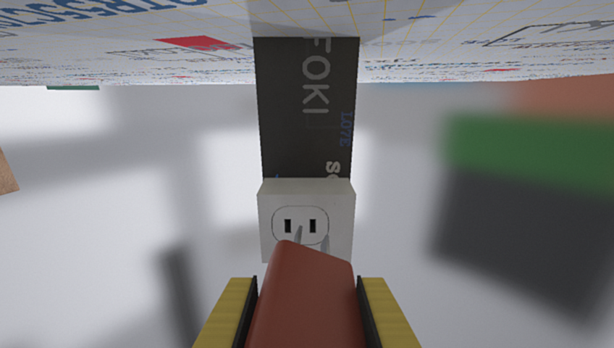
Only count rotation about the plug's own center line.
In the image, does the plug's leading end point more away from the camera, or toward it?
away
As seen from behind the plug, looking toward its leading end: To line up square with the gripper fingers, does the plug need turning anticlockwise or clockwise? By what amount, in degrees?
21.6° anticlockwise
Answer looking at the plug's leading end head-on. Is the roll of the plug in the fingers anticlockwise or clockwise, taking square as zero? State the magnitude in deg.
21.6° anticlockwise
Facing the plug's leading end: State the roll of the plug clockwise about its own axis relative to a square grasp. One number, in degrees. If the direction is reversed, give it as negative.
-21.6
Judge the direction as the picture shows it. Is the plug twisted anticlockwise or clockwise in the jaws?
clockwise
